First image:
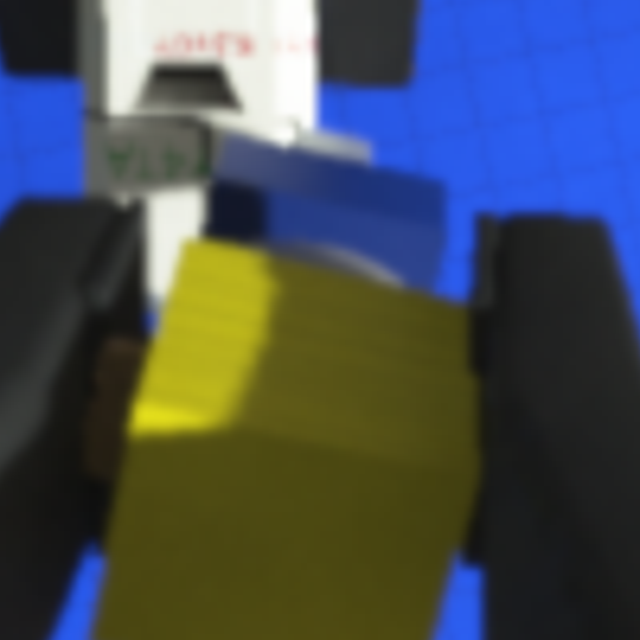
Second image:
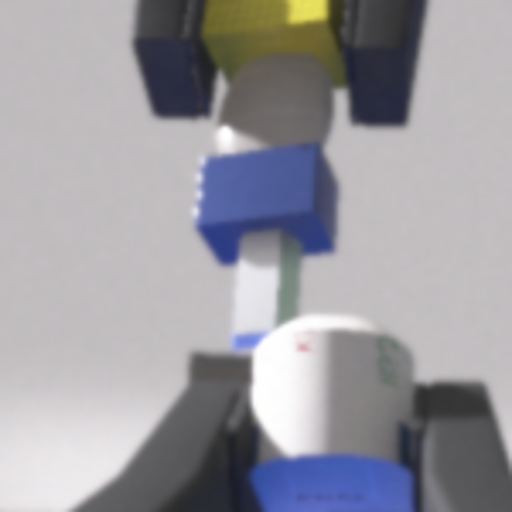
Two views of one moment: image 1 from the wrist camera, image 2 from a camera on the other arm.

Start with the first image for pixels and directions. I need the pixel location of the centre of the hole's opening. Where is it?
(187, 86)

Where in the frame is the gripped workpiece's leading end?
(329, 155)

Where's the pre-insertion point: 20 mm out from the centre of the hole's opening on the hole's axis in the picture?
(162, 136)

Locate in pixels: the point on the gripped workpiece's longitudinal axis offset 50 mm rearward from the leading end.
(296, 426)

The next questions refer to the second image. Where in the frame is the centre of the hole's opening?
(346, 374)

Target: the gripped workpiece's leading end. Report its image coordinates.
(258, 339)

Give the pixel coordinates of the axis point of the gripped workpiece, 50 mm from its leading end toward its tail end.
(282, 21)

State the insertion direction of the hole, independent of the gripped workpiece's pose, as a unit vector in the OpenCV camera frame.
[0.00, 0.95, -0.33]

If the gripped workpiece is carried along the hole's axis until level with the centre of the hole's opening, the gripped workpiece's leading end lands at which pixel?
(256, 386)

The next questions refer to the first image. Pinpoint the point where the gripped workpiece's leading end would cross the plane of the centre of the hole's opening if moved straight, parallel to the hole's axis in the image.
(332, 139)

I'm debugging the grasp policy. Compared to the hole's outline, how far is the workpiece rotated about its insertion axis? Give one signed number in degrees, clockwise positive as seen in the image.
12°

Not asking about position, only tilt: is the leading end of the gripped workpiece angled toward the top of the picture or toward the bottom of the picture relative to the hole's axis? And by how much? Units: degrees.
up, 6°

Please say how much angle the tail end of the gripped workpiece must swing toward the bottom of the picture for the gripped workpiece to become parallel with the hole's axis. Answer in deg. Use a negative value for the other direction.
-6

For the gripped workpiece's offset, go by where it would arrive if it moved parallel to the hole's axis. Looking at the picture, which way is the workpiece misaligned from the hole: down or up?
Down
